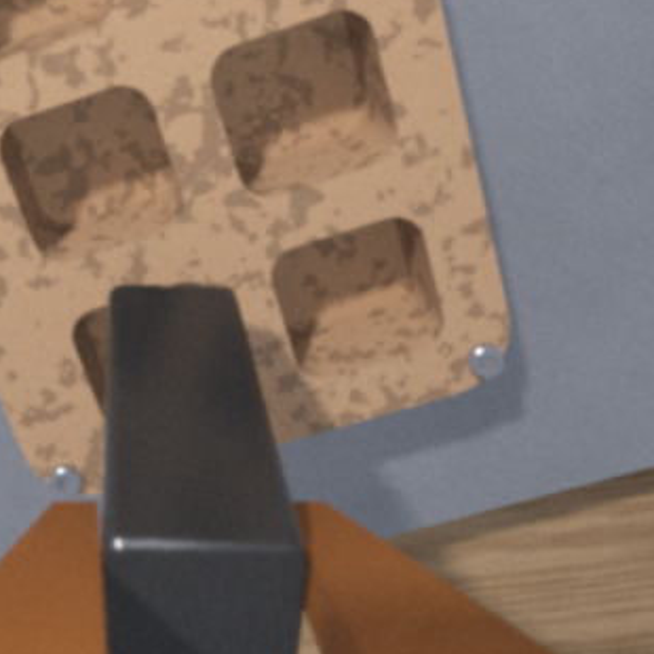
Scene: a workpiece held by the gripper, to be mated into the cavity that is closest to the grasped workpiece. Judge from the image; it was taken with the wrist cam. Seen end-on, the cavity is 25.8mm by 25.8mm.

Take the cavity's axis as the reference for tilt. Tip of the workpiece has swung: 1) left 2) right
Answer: 2
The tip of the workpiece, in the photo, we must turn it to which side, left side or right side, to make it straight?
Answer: left
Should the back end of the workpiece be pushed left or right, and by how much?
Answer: Right, 2°
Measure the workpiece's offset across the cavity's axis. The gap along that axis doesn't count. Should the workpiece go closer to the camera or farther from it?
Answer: Farther
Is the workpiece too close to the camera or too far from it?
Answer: Too close
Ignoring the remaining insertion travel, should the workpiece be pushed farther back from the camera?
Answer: Yes.
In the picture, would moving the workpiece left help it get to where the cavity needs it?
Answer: Yes
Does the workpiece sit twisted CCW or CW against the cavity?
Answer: It sits twisted 19° CW.
